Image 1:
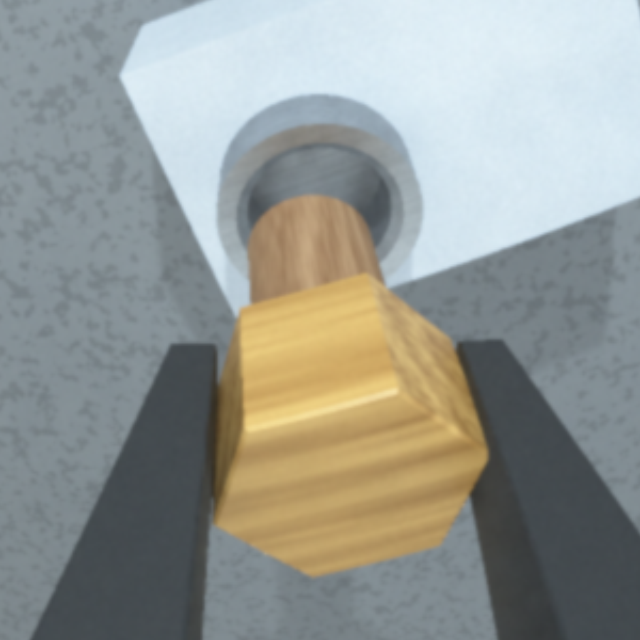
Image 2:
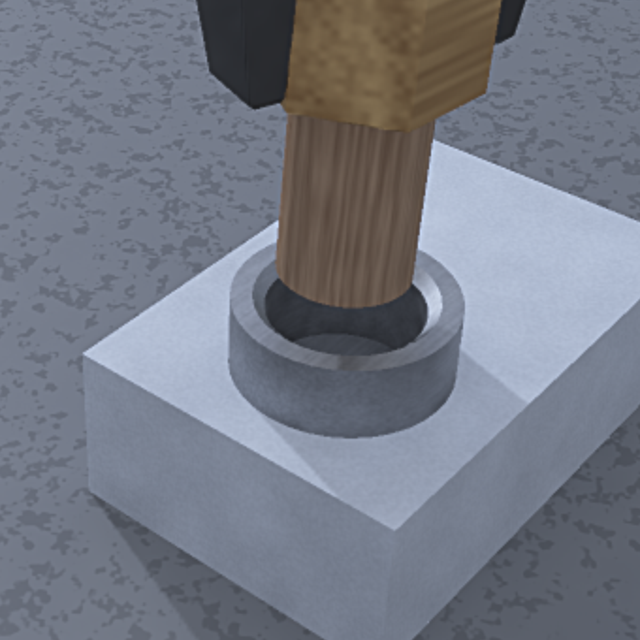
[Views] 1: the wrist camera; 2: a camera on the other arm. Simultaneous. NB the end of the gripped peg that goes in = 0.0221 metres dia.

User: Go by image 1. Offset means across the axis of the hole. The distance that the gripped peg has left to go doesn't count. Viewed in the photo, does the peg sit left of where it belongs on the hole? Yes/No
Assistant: Yes

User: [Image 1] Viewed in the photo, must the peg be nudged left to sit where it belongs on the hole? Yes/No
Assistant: No

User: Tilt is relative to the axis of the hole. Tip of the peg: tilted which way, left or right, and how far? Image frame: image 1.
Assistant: 3° to the left

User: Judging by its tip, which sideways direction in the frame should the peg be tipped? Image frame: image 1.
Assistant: Right

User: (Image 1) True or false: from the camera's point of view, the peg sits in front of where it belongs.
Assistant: False

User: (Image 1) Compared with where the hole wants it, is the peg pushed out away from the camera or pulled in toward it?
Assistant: Pushed out
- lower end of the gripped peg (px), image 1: [309, 249]
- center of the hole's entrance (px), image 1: [320, 218]
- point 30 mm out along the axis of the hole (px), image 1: [330, 315]
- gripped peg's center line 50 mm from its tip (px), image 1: [343, 448]
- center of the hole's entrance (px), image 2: [346, 296]
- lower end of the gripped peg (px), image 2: [344, 268]
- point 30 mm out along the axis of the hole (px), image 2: [358, 139]
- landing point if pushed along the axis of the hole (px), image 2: [341, 306]
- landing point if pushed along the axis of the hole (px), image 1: [307, 227]

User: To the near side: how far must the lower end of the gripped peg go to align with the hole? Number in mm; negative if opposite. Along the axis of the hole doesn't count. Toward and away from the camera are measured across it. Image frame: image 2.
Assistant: -2.8

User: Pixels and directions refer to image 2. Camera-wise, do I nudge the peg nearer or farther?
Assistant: farther
